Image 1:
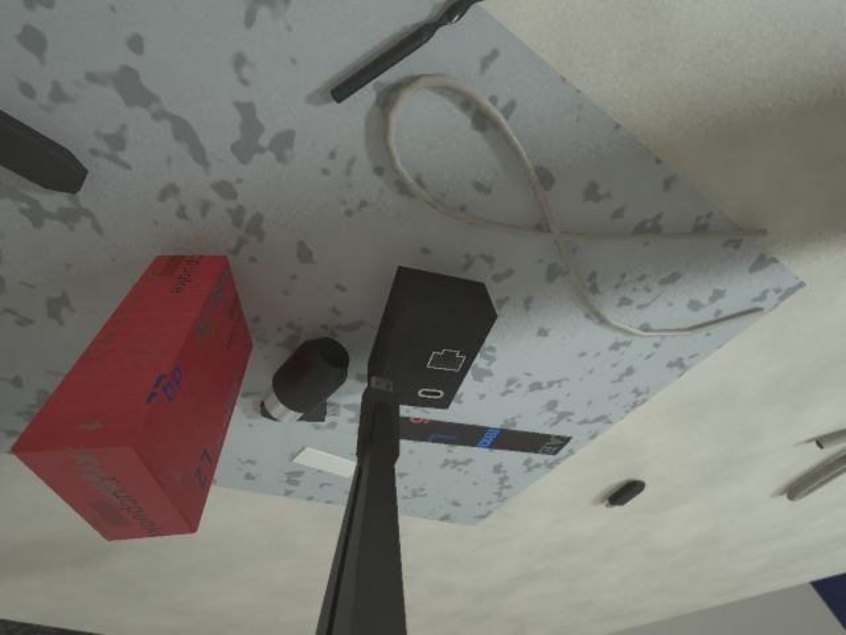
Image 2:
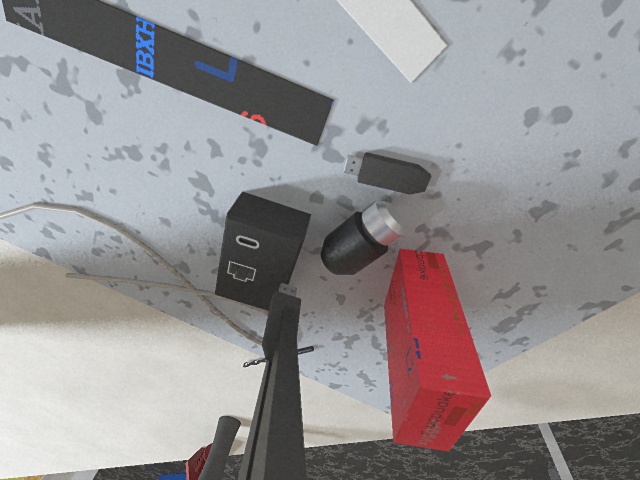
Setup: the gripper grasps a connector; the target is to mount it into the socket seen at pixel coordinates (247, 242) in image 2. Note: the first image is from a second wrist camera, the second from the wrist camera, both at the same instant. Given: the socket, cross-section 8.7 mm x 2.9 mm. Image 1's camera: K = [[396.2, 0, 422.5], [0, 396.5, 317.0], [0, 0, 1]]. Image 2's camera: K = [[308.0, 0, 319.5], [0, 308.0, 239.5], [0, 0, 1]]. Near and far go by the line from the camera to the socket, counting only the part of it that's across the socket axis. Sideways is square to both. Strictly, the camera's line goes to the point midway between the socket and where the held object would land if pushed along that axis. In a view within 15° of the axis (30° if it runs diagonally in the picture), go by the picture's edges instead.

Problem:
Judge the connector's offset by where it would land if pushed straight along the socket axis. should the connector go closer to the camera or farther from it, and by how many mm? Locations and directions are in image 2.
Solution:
closer to the camera, 10 mm
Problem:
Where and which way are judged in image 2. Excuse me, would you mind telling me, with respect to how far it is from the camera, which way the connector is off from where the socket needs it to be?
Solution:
Too far from the camera
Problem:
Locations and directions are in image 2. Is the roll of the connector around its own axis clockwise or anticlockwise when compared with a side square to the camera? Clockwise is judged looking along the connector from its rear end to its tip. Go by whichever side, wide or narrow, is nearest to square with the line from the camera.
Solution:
Clockwise
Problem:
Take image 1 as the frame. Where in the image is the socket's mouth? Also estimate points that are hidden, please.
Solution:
[430, 393]
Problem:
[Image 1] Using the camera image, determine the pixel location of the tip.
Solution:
[381, 380]
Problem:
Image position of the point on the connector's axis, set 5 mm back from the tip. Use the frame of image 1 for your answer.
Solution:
[381, 390]
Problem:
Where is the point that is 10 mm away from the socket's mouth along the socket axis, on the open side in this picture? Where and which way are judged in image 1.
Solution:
[434, 413]
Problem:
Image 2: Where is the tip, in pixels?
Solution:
[288, 286]
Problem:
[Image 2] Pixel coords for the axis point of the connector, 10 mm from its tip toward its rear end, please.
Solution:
[285, 303]
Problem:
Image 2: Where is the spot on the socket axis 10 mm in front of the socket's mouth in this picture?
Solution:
[240, 255]
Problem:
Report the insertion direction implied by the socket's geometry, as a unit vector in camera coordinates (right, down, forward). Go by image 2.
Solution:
[0.12, -0.58, 0.81]
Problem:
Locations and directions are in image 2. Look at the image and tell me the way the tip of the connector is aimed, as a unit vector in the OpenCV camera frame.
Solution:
[0.04, -0.63, 0.78]
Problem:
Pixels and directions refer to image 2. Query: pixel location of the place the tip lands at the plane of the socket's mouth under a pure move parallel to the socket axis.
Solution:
[291, 276]
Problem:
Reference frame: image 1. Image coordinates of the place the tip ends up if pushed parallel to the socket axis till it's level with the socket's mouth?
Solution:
[381, 366]
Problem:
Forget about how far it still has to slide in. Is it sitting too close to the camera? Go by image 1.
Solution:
Yes
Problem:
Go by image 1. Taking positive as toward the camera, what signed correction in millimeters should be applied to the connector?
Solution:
-20 mm
